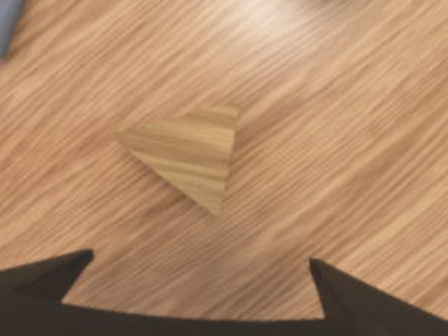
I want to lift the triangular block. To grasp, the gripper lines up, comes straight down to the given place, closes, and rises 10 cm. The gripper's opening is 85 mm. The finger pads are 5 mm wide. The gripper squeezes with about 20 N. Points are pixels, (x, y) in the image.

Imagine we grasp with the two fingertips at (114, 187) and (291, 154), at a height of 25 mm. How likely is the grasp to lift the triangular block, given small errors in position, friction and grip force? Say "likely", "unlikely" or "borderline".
borderline
